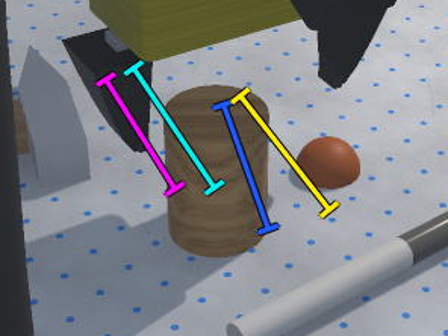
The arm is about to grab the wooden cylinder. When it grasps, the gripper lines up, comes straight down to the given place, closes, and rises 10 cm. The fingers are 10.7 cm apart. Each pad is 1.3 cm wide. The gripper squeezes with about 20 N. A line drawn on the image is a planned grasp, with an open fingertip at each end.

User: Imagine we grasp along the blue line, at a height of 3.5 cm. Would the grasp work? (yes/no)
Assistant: yes
